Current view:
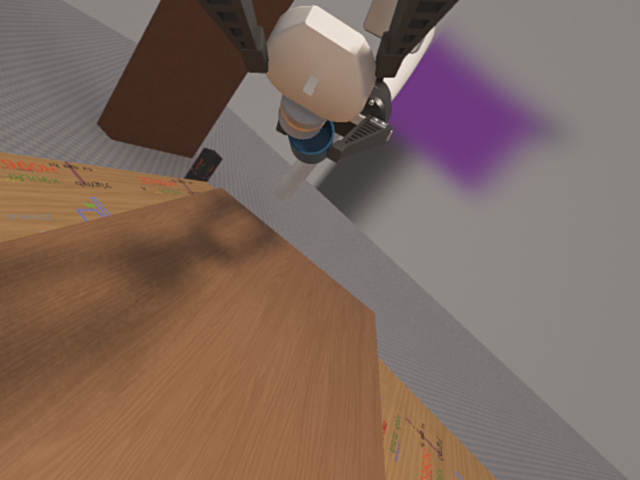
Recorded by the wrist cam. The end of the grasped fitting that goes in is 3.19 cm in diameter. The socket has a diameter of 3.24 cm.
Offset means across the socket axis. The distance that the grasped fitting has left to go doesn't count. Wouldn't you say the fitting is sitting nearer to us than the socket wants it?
No
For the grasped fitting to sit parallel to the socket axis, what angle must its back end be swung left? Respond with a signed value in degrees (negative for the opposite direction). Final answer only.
12
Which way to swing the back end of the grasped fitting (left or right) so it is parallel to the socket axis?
left
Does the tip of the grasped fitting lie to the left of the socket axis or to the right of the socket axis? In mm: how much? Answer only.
6.3 mm left
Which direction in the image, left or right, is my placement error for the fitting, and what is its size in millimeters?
Left, 6.3 mm
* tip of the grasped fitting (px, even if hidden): (300, 117)
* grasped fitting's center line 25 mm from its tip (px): (307, 101)
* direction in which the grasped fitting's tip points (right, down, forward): [-0.22, 0.03, 0.98]
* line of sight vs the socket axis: 20°
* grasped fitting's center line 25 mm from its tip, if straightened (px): (299, 101)
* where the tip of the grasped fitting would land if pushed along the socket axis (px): (301, 126)
